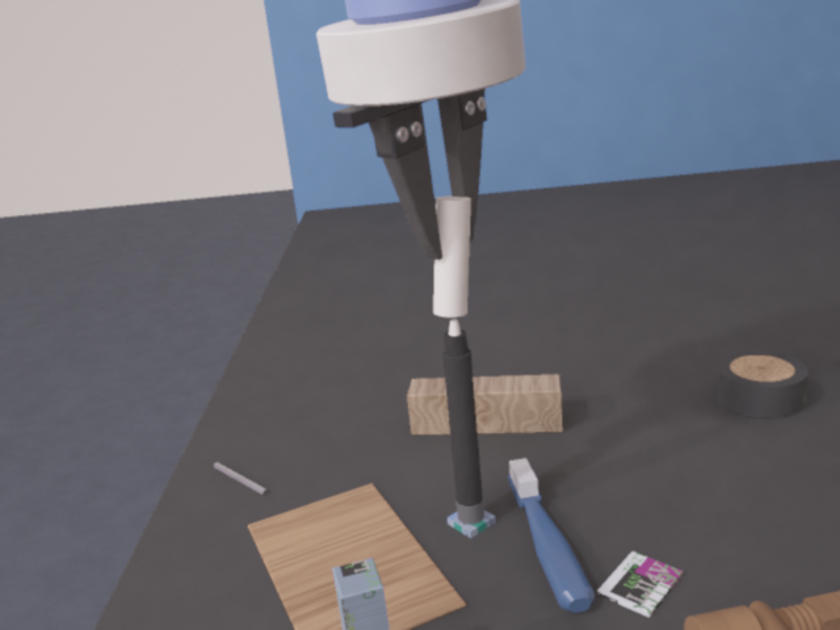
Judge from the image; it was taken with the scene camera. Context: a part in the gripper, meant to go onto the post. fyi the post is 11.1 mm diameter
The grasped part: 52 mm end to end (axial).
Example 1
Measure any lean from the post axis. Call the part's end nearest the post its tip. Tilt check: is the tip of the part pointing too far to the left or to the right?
left
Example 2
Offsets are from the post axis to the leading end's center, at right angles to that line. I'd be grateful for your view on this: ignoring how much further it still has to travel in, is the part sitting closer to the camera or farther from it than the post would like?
farther
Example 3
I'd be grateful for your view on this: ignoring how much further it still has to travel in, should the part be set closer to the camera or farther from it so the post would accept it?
closer
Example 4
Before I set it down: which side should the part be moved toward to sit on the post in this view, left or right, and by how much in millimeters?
Right, 1 millimeter
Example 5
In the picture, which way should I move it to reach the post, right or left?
right
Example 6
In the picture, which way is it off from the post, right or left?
left
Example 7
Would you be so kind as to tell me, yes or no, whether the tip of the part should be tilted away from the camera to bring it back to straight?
Yes
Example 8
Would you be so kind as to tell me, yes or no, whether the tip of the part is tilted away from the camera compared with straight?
No
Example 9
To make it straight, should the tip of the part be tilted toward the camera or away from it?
The tip should be tilted 7° away from the camera.
